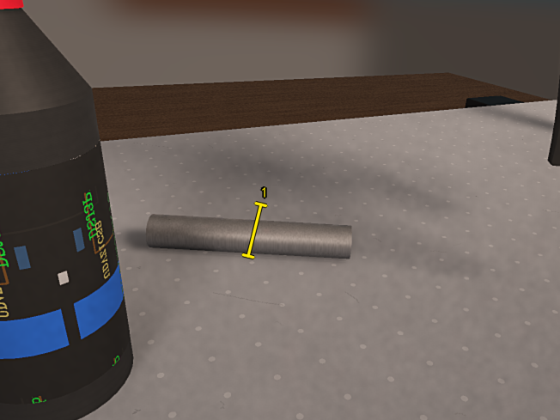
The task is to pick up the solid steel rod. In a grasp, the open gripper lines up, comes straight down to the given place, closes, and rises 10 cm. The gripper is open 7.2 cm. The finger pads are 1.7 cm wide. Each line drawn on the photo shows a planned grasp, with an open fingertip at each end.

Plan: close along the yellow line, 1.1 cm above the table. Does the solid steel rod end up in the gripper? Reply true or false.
true
